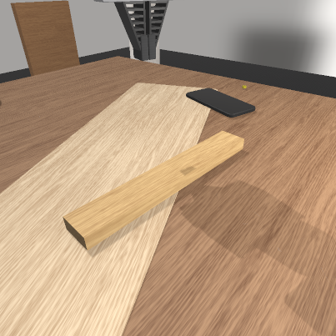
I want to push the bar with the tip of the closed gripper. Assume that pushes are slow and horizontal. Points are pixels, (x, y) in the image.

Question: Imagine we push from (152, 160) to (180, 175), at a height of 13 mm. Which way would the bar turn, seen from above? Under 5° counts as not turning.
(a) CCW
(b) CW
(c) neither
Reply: b
